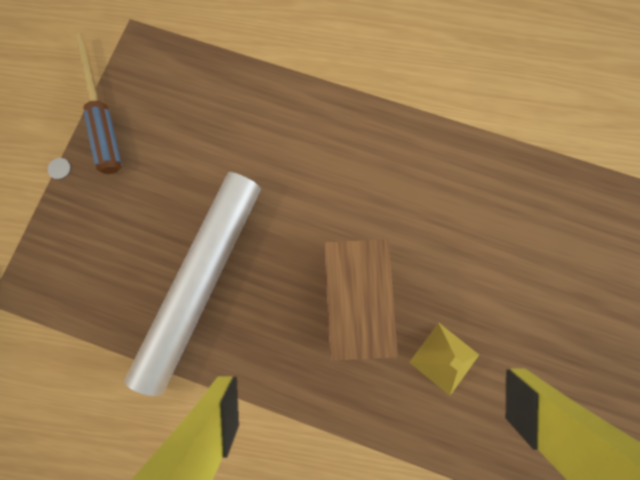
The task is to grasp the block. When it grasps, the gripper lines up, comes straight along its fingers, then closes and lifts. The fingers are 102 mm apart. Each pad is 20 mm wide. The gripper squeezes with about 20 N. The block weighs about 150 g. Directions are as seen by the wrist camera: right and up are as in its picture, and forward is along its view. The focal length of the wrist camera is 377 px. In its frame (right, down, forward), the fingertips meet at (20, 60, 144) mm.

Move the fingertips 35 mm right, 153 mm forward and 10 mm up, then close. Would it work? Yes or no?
Yes

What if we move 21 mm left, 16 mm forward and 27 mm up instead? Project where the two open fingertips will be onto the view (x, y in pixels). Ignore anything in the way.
(195, 321) and (436, 315)

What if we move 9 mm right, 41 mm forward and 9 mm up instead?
(275, 347) and (483, 341)
